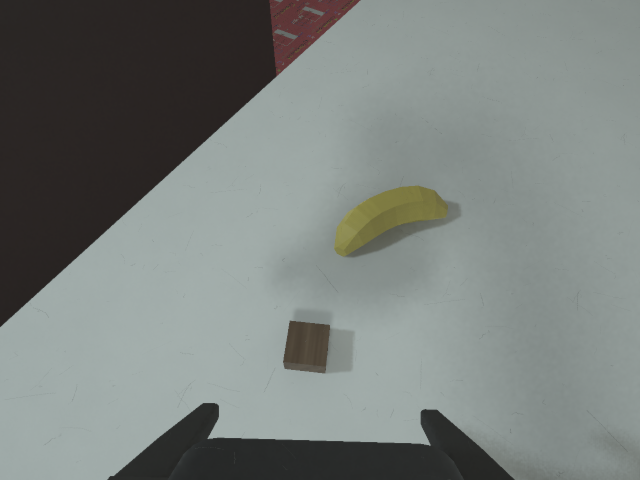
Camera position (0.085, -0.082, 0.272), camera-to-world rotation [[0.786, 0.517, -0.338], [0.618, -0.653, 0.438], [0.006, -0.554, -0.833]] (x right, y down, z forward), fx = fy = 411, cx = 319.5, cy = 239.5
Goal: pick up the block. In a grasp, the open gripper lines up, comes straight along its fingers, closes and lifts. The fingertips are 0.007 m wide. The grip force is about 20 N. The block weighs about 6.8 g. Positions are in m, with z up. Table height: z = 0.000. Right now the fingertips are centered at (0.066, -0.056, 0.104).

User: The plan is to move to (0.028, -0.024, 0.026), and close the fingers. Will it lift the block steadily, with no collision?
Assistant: No

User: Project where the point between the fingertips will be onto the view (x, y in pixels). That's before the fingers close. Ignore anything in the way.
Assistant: (302, 353)

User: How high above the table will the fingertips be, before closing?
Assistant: 0.026 m

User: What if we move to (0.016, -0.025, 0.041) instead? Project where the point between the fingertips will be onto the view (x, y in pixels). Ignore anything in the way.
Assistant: (284, 335)

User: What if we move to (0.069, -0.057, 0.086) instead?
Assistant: (323, 429)
